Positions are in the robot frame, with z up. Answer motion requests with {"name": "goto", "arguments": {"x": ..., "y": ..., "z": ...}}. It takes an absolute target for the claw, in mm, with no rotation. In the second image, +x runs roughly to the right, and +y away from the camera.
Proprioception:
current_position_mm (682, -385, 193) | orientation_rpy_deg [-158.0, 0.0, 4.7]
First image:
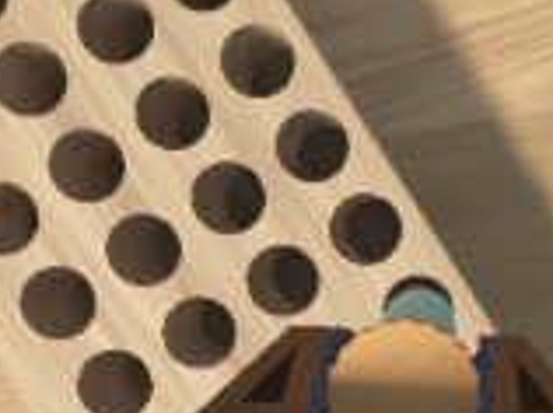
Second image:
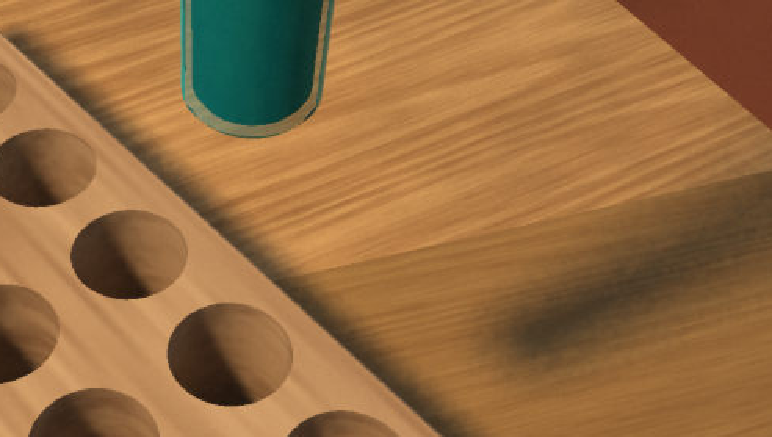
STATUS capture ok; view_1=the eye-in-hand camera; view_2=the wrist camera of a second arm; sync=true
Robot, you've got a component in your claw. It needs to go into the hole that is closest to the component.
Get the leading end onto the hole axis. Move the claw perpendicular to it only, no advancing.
{"name": "goto", "arguments": {"x": 681, "y": -386, "z": 193}}
